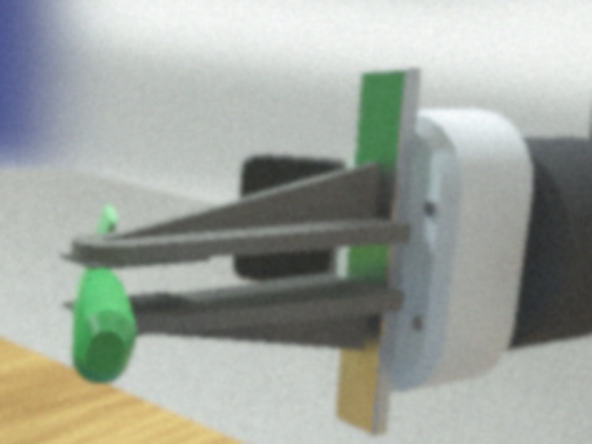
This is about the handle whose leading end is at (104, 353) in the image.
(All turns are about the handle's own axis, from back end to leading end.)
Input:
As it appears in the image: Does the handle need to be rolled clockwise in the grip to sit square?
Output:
no
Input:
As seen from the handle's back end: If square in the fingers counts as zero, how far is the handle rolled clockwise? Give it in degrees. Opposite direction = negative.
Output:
-20
